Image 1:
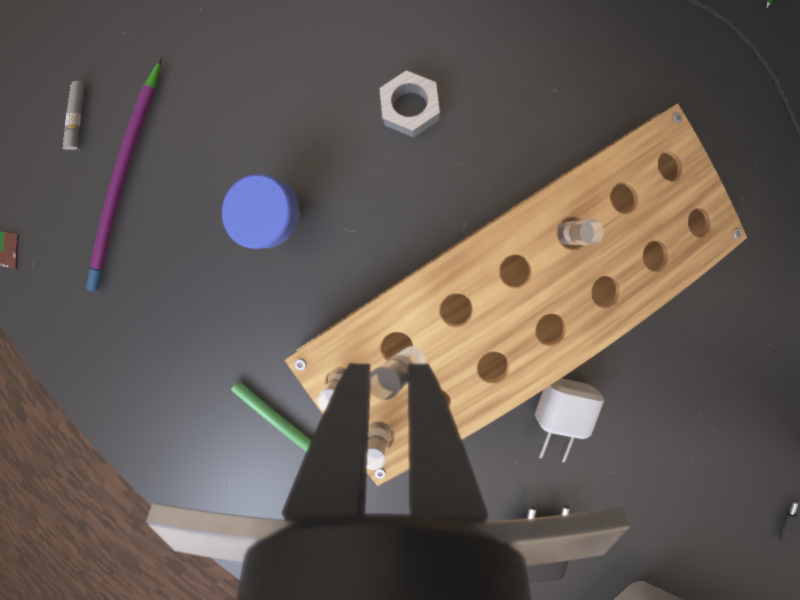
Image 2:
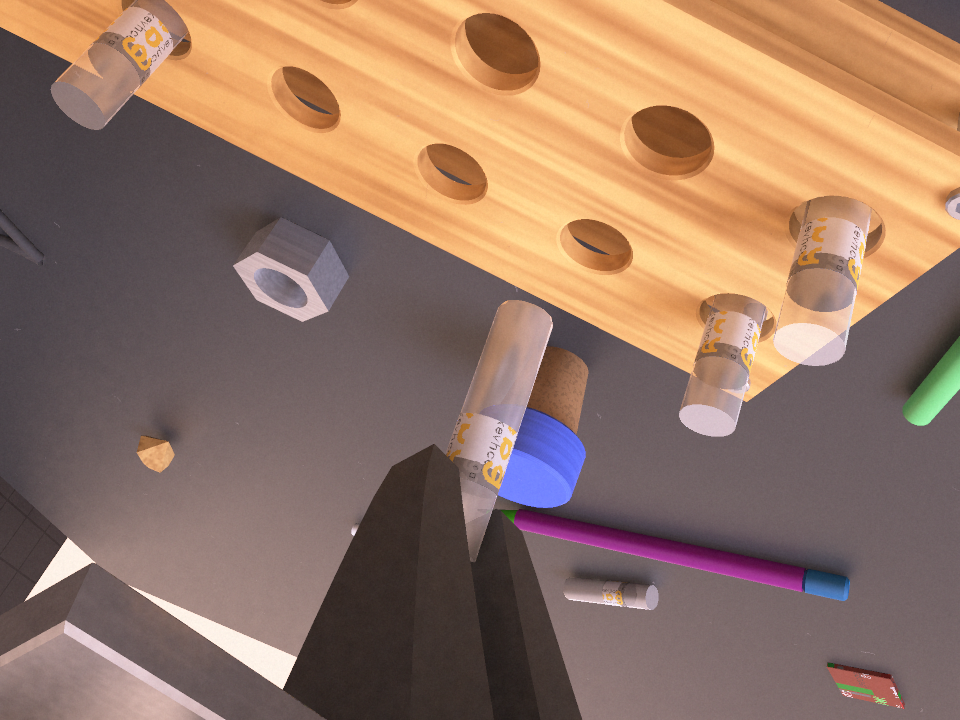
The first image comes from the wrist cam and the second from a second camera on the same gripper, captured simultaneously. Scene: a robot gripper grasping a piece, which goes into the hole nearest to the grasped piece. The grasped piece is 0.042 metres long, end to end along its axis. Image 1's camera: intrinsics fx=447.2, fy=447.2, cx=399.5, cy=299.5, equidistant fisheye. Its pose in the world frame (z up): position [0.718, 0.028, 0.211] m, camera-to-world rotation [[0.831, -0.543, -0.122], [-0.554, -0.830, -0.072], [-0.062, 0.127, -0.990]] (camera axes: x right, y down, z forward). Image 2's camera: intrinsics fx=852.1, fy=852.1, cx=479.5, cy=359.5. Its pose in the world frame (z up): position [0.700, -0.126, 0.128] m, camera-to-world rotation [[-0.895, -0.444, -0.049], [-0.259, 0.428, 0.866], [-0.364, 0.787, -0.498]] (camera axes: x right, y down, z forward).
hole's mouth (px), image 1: (397,347)
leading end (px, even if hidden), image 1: (413,358)
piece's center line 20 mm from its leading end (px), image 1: (401,368)
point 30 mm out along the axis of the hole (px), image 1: (391,366)
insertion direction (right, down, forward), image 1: [0.06, -0.13, 0.99]
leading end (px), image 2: (526,313)
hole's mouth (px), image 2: (594,247)
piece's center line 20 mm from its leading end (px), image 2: (490,419)
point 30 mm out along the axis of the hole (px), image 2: (541,374)
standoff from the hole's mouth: 22 mm
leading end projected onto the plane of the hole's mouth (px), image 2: (567,221)
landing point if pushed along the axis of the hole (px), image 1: (414,345)
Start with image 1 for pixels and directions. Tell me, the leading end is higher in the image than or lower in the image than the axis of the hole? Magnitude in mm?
1 mm higher
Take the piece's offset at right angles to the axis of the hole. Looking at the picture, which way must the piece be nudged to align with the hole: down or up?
Down
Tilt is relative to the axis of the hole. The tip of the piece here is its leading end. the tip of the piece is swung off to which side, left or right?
right
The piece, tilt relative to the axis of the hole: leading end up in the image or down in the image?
down
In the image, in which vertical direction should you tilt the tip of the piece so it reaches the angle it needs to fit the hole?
Up
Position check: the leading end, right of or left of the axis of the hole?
right
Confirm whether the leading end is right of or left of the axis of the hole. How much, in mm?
8 mm right
